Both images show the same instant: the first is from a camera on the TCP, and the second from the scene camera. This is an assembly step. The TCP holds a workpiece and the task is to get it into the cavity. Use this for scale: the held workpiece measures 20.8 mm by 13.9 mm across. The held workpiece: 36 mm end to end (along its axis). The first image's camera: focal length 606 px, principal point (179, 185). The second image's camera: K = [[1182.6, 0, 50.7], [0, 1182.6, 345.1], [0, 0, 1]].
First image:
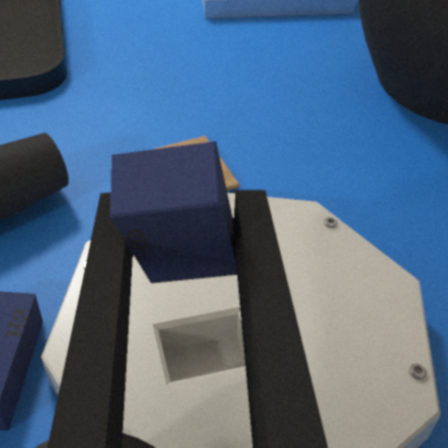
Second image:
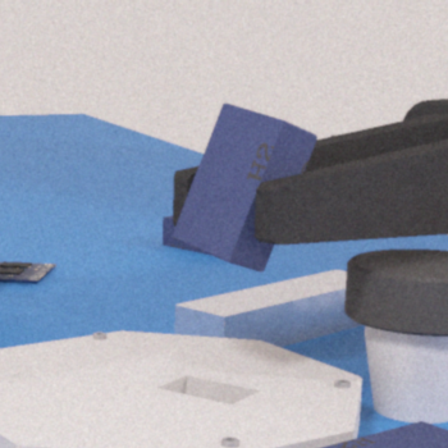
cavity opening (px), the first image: (206, 343)
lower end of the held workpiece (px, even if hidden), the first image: (193, 252)
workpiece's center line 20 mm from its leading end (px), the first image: (178, 215)
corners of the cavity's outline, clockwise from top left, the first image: (157, 327), (238, 310), (256, 361), (170, 379)
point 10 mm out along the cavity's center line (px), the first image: (206, 322)
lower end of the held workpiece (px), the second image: (216, 255)
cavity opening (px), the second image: (207, 385)
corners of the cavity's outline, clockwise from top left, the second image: (151, 385), (186, 370), (263, 386), (229, 402)
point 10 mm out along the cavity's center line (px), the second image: (208, 349)
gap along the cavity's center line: 35.7 mm
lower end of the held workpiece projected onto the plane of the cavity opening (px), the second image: (212, 389)
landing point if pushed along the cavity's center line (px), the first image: (193, 339)
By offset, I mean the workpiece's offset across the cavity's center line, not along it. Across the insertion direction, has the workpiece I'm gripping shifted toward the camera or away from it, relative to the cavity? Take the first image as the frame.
It has shifted away from the camera.
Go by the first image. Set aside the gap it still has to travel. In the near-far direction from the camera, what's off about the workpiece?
It's too far from the camera.
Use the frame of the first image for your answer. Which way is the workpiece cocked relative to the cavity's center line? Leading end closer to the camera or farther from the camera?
farther
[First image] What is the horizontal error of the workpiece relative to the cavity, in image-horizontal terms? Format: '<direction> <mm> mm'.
left 3.5 mm
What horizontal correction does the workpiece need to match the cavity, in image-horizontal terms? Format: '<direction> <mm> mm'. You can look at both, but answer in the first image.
right 3.5 mm
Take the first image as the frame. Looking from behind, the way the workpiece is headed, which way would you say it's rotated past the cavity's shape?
Clockwise.
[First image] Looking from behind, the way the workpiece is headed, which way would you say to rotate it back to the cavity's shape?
Counterclockwise.
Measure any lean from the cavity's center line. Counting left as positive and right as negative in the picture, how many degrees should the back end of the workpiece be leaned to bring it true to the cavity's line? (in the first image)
-8°
